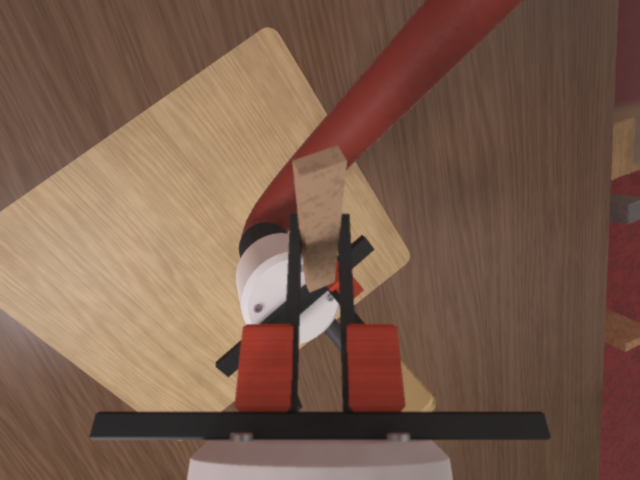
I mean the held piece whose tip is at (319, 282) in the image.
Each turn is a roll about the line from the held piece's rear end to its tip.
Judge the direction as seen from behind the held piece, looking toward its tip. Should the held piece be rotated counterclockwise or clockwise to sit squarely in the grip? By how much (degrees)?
Clockwise, 24°

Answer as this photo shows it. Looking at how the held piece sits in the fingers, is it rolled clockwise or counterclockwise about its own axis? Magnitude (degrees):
Counterclockwise, 24°
